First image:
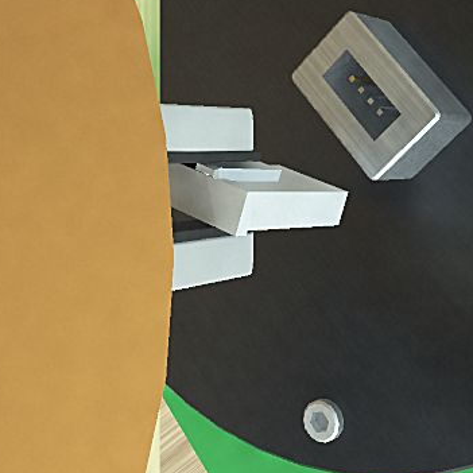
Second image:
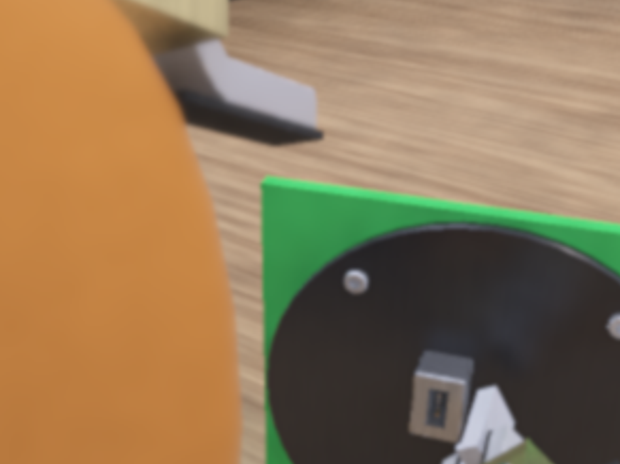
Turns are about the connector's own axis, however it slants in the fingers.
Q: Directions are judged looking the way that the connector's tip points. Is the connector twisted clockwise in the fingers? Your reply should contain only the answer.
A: yes
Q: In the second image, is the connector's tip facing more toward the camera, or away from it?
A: away
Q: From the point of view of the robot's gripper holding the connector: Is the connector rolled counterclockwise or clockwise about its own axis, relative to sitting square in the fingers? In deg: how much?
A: clockwise, 17 degrees
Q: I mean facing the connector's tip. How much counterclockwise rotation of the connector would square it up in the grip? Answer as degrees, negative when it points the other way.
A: -17
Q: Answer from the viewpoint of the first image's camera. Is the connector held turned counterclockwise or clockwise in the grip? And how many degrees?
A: clockwise, 17 degrees
